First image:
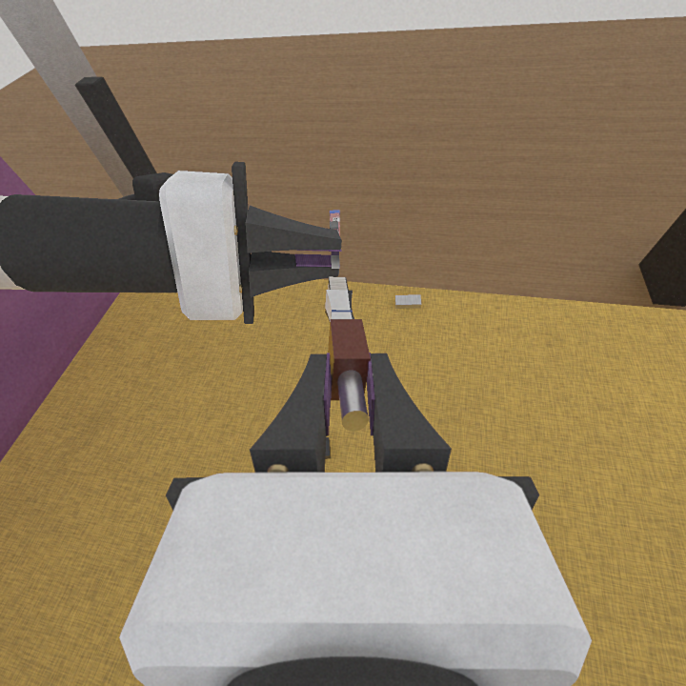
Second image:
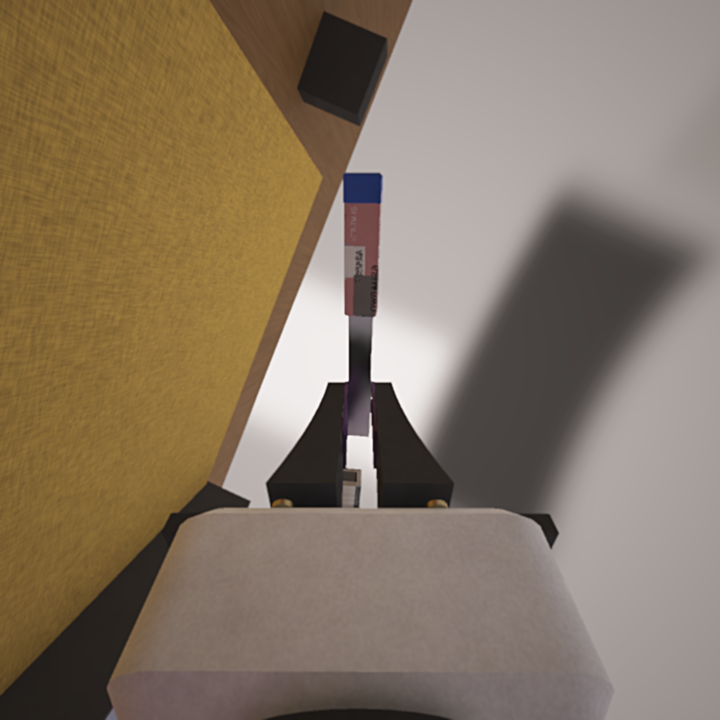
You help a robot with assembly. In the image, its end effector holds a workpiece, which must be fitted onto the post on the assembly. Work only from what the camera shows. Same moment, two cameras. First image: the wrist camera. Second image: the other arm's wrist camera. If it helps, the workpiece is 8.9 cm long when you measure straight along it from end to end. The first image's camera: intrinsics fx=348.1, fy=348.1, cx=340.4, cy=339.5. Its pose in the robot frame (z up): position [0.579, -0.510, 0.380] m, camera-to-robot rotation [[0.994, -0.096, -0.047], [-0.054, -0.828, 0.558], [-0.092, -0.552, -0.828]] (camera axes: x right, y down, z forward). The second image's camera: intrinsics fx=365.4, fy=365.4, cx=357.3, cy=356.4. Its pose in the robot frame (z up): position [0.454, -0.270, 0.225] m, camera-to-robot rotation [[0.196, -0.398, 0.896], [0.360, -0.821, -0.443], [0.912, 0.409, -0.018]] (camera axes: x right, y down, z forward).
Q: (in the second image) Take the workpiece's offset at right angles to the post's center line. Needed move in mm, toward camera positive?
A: 1.0 mm
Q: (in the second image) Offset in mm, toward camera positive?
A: -1.0 mm
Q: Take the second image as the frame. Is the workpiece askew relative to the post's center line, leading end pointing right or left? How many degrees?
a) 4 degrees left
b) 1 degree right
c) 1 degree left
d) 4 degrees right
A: d
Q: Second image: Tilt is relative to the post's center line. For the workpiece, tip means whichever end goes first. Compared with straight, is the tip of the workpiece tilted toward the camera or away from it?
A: The tip is tilted 4° toward the camera.
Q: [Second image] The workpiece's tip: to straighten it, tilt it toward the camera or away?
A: Away, by 4°.
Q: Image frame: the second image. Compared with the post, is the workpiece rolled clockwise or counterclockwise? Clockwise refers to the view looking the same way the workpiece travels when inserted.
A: clockwise
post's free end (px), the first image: (335, 262)
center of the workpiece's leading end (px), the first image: (336, 287)
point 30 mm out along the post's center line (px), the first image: (335, 285)
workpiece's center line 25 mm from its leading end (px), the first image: (340, 314)
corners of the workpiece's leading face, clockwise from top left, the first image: (328, 276), (346, 277), (344, 297), (327, 297)
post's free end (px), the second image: (359, 432)
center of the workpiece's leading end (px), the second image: (346, 476)
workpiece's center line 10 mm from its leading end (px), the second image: (344, 492)
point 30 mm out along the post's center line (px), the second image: (358, 491)
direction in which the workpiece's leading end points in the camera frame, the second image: [0.08, -0.88, -0.47]
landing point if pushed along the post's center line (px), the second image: (346, 431)
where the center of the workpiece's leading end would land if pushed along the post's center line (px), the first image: (336, 270)
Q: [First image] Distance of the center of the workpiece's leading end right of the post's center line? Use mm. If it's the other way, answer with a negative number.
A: 0.5
